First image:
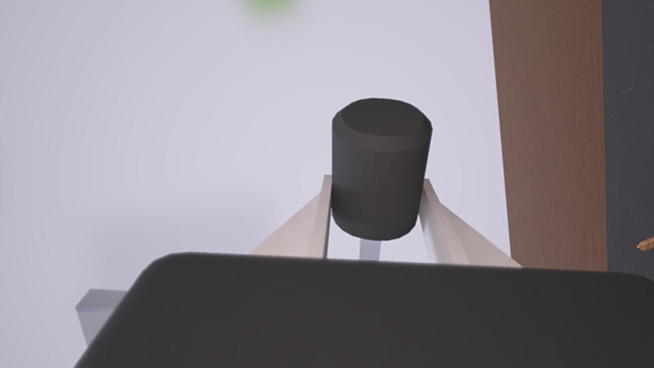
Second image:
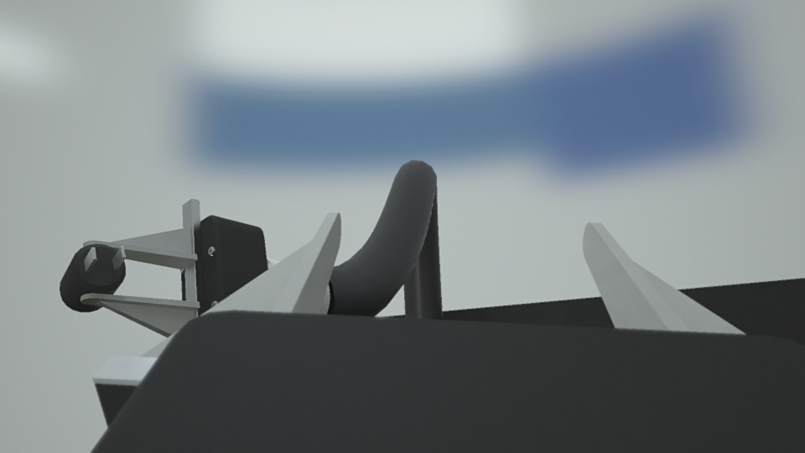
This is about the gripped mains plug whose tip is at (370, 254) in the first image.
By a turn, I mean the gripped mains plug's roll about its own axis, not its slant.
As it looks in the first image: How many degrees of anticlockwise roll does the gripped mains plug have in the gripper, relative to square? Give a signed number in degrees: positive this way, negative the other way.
-8.1
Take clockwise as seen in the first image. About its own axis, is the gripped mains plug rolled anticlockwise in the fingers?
no
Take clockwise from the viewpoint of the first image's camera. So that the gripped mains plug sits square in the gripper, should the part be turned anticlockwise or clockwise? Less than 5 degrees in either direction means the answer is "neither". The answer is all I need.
anticlockwise
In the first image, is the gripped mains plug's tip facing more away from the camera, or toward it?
away
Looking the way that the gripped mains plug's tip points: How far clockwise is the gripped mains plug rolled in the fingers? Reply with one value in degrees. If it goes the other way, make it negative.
8.1
